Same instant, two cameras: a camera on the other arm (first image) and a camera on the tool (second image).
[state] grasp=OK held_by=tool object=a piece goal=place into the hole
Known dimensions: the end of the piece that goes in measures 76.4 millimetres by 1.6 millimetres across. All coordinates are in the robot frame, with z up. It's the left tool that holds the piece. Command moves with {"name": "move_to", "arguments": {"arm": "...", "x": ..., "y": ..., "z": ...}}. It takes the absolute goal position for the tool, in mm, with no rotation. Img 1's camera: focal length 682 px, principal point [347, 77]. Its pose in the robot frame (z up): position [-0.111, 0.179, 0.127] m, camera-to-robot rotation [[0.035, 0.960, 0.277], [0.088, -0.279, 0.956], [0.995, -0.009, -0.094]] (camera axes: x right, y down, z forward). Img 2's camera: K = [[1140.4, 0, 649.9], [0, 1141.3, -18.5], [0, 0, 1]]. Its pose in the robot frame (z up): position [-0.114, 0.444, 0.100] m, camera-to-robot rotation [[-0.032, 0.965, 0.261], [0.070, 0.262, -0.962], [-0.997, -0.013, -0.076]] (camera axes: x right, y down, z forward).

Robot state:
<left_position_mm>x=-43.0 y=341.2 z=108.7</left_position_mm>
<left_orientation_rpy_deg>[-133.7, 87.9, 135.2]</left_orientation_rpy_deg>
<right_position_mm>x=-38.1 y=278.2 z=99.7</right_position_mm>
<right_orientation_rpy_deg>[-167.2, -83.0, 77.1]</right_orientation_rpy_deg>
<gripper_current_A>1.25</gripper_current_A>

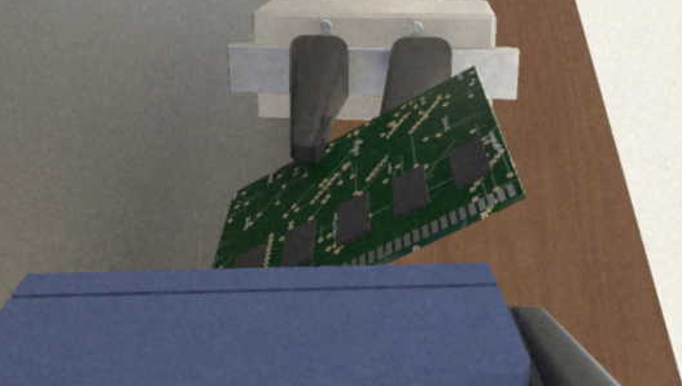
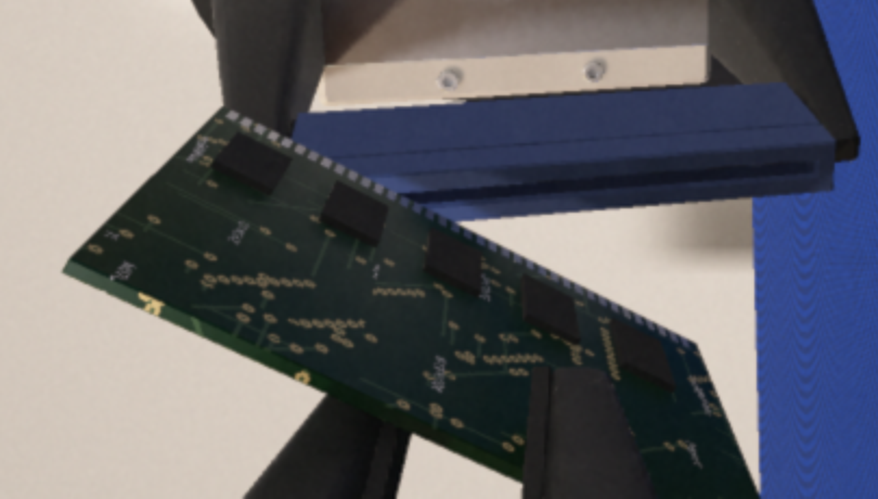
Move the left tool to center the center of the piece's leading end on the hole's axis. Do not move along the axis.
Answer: {"name": "move_to", "arguments": {"arm": "left", "x": -46.3, "y": 339.3, "z": 93.2}}

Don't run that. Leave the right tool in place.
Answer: {"name": "move_to", "arguments": {"arm": "right", "x": -38.1, "y": 278.2, "z": 99.7}}
